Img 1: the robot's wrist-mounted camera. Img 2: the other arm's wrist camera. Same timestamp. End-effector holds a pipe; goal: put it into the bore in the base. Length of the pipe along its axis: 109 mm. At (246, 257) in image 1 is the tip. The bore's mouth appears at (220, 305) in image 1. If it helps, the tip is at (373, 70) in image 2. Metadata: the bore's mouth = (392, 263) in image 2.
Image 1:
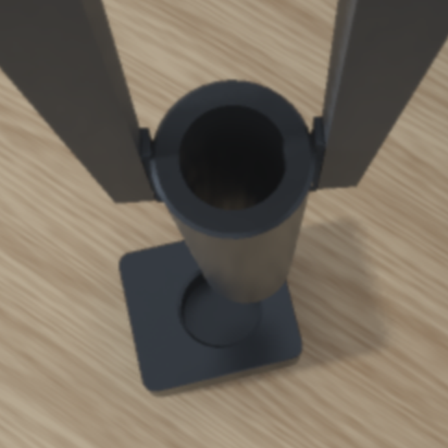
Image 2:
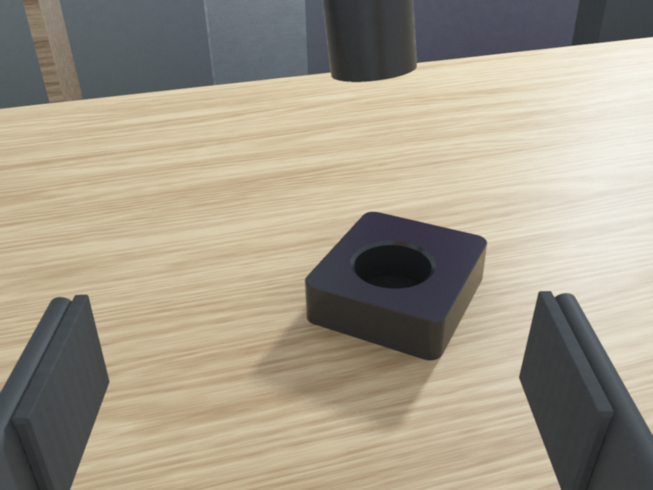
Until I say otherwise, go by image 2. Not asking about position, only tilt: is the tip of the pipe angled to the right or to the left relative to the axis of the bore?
Right

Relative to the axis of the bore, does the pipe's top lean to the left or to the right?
Left

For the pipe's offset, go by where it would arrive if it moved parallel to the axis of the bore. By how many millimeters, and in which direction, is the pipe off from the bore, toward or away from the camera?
6 mm toward the camera

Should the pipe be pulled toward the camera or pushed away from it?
pushed

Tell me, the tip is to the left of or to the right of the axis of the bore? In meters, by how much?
0.007 m left

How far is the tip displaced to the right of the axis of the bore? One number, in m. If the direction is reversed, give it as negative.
-0.007

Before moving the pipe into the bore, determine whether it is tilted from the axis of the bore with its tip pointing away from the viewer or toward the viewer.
Toward

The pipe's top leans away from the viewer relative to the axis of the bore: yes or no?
Yes
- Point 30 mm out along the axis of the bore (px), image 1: (216, 283)
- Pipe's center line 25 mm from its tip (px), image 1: (244, 243)
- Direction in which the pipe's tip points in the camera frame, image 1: [-0.05, 0.15, 0.99]
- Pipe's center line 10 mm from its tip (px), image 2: (370, 32)
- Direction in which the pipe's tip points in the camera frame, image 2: [0.12, 0.88, 0.46]
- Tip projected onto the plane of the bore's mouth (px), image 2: (370, 273)
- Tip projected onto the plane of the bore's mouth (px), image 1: (249, 311)

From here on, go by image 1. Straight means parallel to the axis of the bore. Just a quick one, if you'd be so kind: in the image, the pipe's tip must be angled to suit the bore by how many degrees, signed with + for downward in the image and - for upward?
+8°
